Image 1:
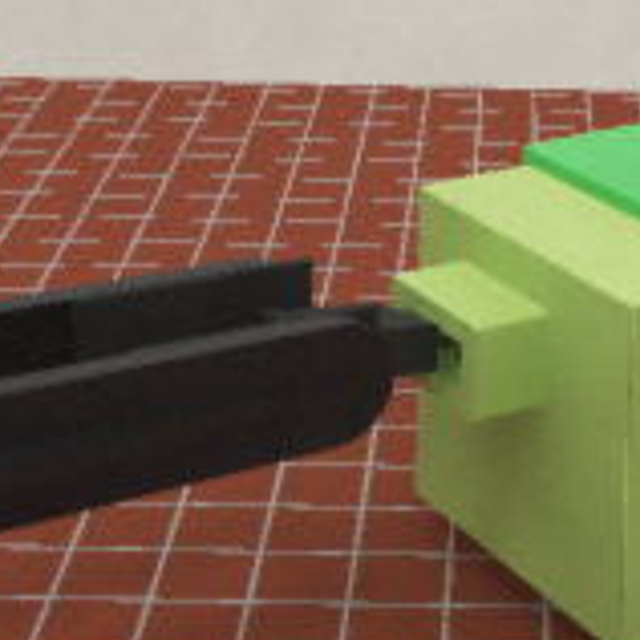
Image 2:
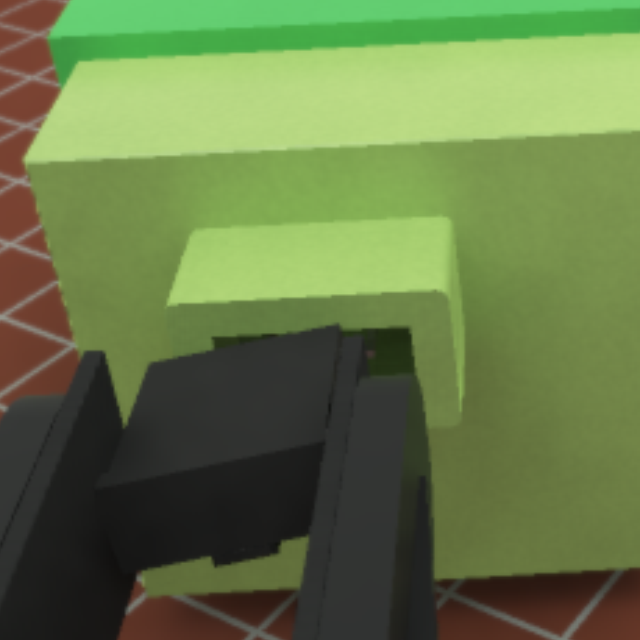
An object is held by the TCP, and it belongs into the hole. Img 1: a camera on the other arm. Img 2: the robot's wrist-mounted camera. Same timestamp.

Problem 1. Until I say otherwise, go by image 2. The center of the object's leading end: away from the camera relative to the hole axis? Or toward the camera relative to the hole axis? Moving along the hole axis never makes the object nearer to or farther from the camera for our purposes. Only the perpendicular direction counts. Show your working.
Image 2: leading end at (256, 377), hole at (317, 367)
Image 1: leading end at (406, 336), hole at (431, 347)
Let g be the gap along the axis, d the offset away from image 2's camera, and s the offset to the right in image 2
s ≈ -4.6 mm
In image 2 it looks 1.6 mm out along the axis: 0.59 g + 0.81 d + 0.02 s = 1.6
In image 1 it looks 3.0 mm out along the axis: 0.88 g + 0.34 d - 0.34 s = 3.0
Solving: g = 1.1 mm, d = 1.3 mm
Answer: Away
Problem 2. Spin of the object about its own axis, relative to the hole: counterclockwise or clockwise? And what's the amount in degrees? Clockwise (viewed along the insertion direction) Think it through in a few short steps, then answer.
Across its leading end, its midline runs from (162, 397) to (350, 357)
Matched to the hole, that would run from (159, 385) to (352, 369)
So it's rolled about 8° counterclockwise
Answer: 8° counterclockwise
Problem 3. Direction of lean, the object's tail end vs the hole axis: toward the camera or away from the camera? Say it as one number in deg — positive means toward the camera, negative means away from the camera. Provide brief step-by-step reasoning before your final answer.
Leading end at (256, 377)
10 mm back along its center line: (242, 438)
If it were straight, that would be at (238, 454)
The difference has a component of 16.1 px toward the camera
At about 10.21 px/mm, that's 16.1 / 10.21 = 1.6 mm
Its tail end leans asin(1.6 / 10) = 9° that way, so its leading end points away from the camera
Answer: +9
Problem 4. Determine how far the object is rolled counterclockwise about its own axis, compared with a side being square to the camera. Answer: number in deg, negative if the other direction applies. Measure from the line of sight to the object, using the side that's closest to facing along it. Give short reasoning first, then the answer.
Across its leading end, its midline runs from (162, 397) to (350, 357)
Square to the camera, that would run from (159, 356) to (351, 397)
So it's rolled about 27° counterclockwise
Answer: +27
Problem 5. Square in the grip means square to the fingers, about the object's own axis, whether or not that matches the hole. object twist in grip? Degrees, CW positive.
-8°
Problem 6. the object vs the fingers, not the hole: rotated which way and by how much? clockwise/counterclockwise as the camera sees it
counterclockwise, 8°
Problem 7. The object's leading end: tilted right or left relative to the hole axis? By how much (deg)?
0°
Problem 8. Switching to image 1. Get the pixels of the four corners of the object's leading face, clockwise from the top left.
(377, 301), (440, 323), (437, 372), (374, 348)
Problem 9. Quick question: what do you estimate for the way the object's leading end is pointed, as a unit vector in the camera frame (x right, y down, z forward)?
[0.79, 0.02, 0.62]
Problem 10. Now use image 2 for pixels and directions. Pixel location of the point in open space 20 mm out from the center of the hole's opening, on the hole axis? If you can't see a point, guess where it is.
(287, 530)
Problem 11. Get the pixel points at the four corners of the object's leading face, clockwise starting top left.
(149, 361), (339, 321), (360, 393), (175, 431)
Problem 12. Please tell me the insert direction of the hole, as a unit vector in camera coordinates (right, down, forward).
[-0.05, -0.57, 0.82]
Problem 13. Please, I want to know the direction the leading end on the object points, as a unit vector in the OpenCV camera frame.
[-0.10, -0.44, 0.89]
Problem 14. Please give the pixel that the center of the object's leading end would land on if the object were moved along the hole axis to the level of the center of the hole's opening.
(258, 369)
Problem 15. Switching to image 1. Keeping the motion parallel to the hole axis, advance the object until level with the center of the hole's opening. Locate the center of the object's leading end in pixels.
(413, 334)
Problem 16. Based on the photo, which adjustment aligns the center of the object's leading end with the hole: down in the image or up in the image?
Down
